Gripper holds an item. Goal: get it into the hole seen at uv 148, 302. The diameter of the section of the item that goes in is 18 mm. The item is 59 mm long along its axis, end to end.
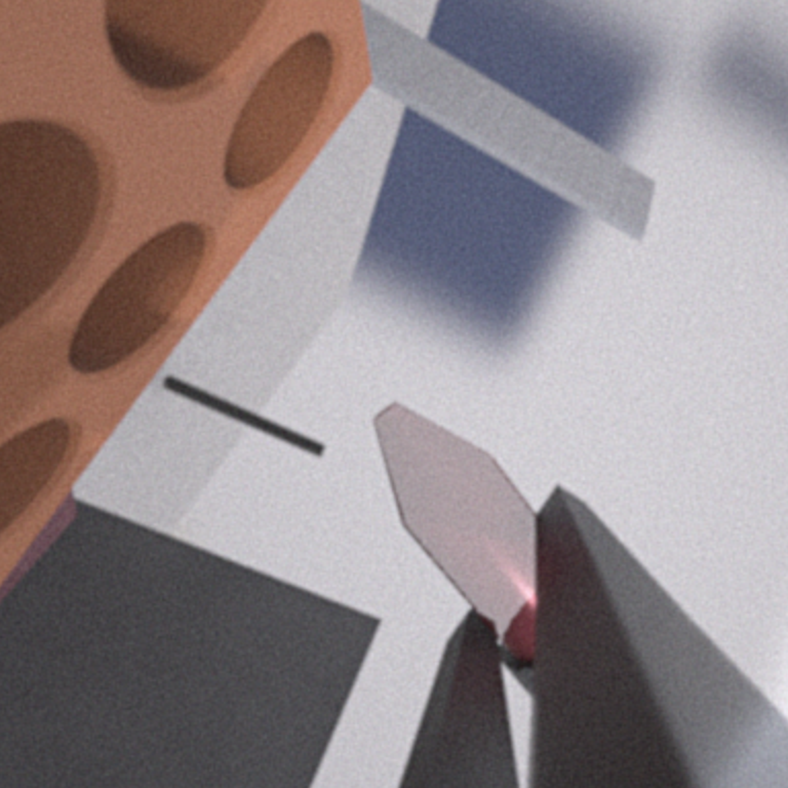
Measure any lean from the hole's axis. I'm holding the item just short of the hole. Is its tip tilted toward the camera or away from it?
Toward the camera.
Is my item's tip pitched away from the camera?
No.
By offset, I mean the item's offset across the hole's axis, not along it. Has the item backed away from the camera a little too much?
Yes
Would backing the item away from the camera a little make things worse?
Yes
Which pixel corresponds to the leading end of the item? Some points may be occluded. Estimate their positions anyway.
(384, 410)
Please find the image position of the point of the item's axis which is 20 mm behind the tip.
(461, 506)
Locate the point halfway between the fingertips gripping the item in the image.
(515, 568)
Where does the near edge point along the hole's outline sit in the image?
(109, 281)
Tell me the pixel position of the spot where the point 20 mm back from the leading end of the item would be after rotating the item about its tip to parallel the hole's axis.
(492, 478)
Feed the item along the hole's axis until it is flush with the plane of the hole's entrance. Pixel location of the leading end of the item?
(215, 303)
